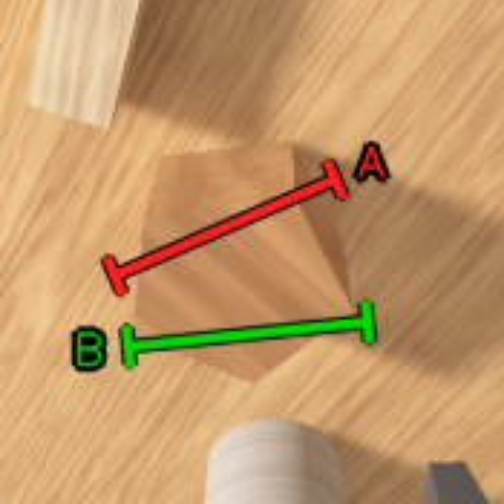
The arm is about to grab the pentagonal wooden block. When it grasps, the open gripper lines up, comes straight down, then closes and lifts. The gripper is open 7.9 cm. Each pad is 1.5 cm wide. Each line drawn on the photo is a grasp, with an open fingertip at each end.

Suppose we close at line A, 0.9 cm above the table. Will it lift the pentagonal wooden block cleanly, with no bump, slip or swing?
Yes
